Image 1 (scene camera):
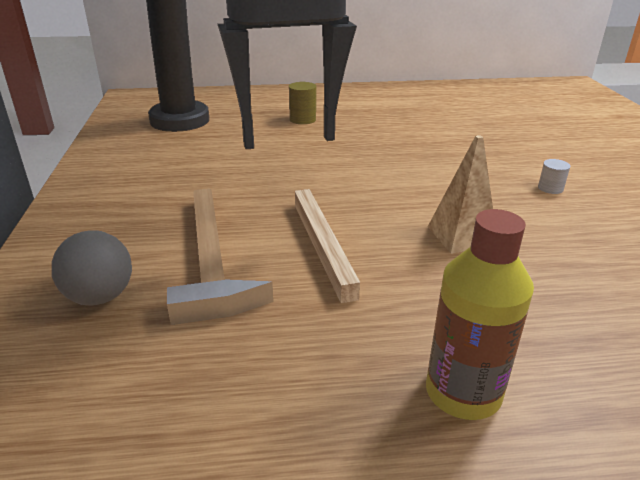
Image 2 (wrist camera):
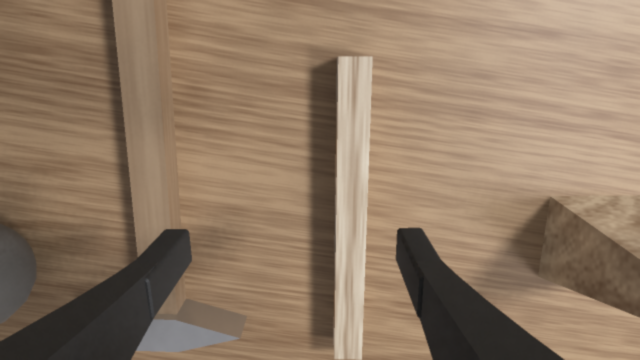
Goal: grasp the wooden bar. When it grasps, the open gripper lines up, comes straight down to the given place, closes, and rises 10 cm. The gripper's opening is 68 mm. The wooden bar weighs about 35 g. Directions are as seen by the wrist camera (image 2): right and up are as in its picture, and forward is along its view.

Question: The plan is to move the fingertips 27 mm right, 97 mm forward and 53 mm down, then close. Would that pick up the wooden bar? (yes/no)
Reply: no
